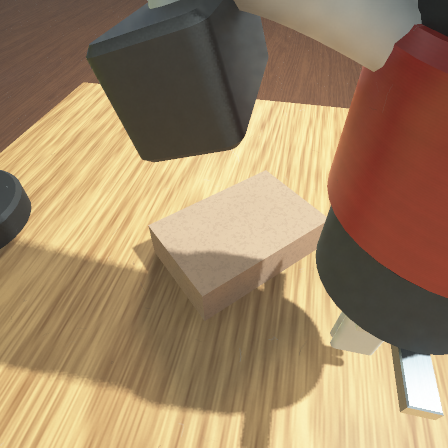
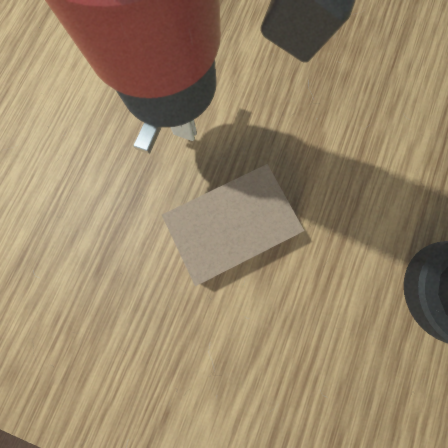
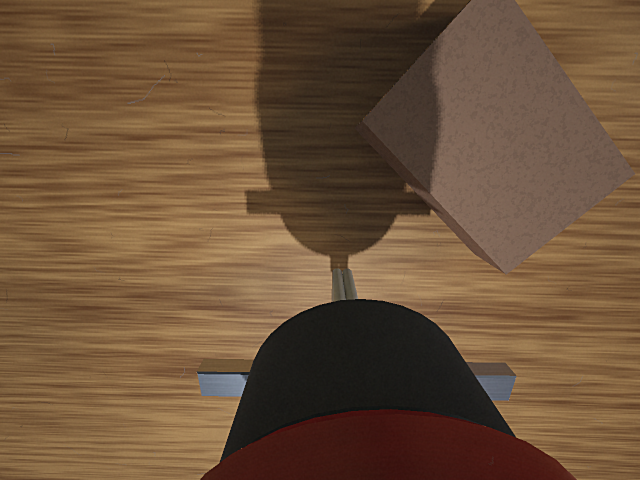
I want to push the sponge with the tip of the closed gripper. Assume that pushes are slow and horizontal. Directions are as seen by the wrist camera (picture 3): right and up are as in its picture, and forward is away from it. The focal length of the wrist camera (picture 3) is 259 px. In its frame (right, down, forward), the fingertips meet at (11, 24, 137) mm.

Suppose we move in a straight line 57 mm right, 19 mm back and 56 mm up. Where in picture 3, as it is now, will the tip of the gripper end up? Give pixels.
(470, 168)

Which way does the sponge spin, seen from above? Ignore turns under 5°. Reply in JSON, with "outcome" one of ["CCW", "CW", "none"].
{"outcome": "none"}
